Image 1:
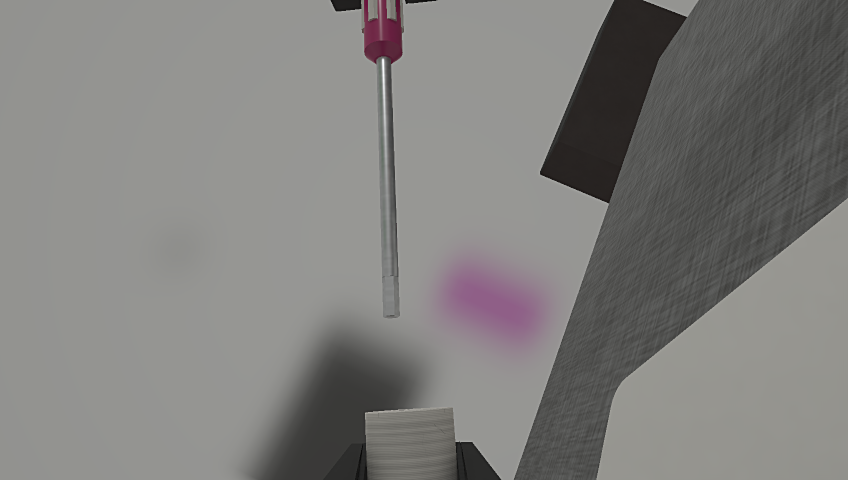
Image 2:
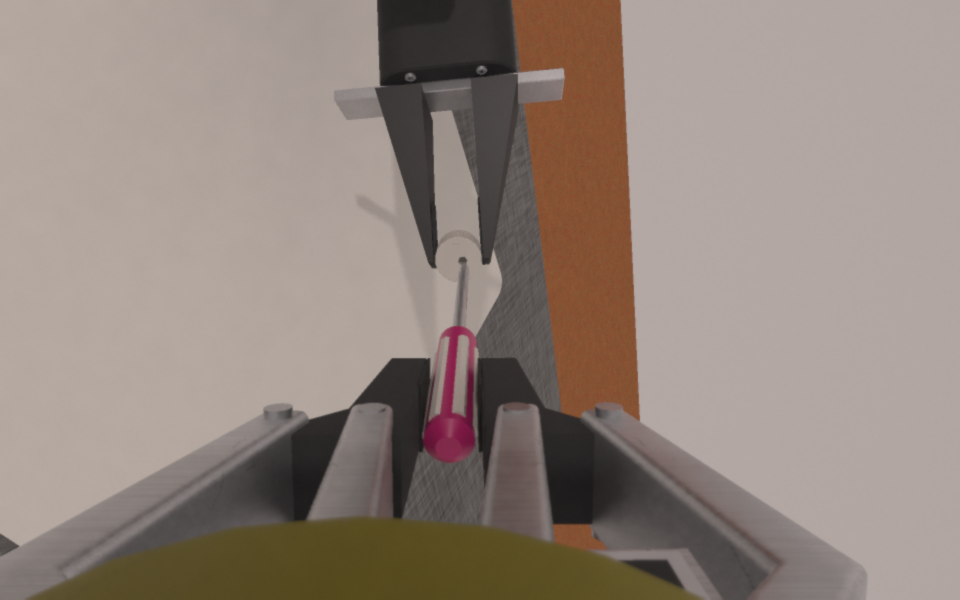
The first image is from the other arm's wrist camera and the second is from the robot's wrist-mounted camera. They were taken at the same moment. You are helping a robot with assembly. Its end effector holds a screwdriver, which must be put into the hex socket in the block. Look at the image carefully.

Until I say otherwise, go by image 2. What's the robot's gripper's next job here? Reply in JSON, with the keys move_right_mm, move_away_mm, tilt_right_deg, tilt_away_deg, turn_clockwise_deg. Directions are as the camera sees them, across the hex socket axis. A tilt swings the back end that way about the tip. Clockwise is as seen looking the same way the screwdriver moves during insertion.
{"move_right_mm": -0.7, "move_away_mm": 3.1, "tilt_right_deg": 1, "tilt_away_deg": -1, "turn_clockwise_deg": -11}
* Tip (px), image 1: (391, 317)
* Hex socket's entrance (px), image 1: (401, 410)
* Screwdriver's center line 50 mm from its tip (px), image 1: (385, 133)
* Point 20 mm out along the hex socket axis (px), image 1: (397, 326)
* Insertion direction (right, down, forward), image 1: [0.06, 0.96, -0.27]
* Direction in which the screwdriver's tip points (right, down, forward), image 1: [0.05, 0.96, -0.28]
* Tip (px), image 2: (464, 267)
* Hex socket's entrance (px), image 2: (462, 261)
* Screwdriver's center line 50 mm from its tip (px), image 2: (460, 311)
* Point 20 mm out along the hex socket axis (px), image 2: (462, 273)
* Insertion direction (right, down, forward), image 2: [-0.02, -0.33, 0.94]
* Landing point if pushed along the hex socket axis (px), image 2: (464, 254)
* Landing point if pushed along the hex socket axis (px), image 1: (395, 410)
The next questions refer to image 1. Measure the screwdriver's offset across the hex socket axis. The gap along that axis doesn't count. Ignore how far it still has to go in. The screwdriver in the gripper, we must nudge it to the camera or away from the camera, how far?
Away from the camera, 3.0 mm.
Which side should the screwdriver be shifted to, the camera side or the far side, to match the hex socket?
The far side, 3.0 mm.
